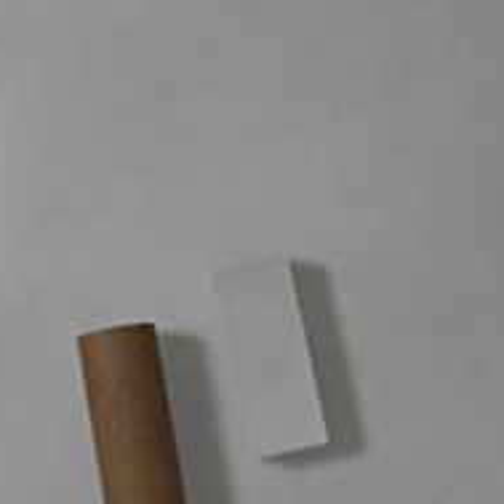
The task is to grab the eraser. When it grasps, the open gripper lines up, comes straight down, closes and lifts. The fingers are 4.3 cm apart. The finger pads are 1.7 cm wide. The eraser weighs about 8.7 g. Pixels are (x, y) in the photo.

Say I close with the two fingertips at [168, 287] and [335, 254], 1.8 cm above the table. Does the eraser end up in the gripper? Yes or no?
No
